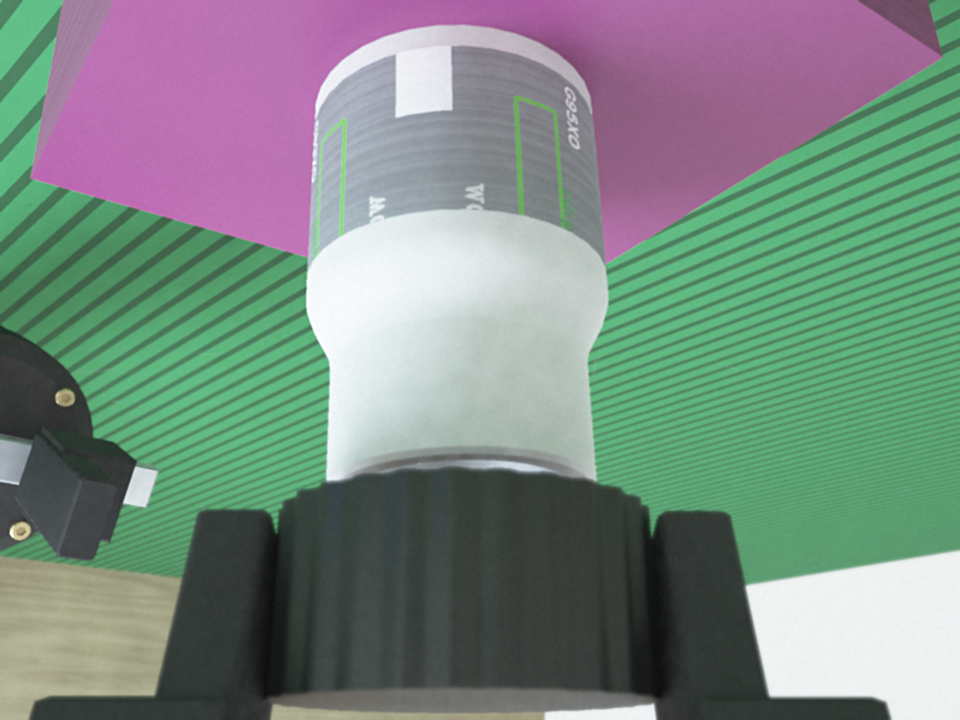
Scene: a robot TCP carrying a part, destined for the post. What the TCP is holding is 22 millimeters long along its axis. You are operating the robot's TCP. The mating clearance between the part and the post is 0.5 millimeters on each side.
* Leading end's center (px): [465, 519]
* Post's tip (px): [462, 492]
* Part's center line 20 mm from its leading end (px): [463, 685]
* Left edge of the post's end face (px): [333, 495]
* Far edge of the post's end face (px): [462, 522]
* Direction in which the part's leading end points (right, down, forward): [0.00, -0.92, 0.39]
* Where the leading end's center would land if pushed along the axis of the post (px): [463, 456]

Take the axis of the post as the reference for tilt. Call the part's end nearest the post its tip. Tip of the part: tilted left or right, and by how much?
Right by 2°

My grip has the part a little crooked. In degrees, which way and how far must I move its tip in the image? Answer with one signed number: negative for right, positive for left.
2°

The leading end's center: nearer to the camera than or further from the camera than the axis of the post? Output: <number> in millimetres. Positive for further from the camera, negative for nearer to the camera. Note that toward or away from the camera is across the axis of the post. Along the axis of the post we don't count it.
-17

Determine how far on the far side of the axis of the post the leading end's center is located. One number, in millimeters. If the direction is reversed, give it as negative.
-17

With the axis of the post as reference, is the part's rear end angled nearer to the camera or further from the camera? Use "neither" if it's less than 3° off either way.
neither
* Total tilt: 2°
